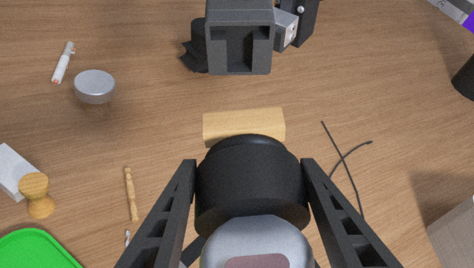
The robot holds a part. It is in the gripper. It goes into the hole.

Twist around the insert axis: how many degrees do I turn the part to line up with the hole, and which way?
4°, clockwise
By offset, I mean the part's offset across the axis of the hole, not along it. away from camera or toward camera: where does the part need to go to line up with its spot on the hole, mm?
away from camera, 3.6 mm
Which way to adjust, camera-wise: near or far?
Far.
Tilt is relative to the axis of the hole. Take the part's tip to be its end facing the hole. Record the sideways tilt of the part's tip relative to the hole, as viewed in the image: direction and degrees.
Left, 2°
